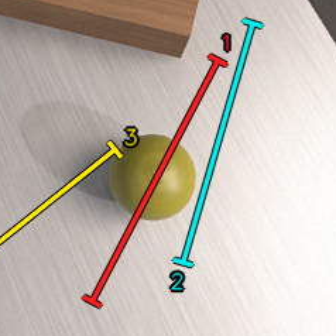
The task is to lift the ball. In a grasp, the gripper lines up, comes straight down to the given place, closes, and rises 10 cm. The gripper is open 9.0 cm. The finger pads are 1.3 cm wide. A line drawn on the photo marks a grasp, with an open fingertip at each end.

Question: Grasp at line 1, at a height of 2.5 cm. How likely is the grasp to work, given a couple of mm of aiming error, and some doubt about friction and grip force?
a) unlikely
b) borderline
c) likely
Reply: a
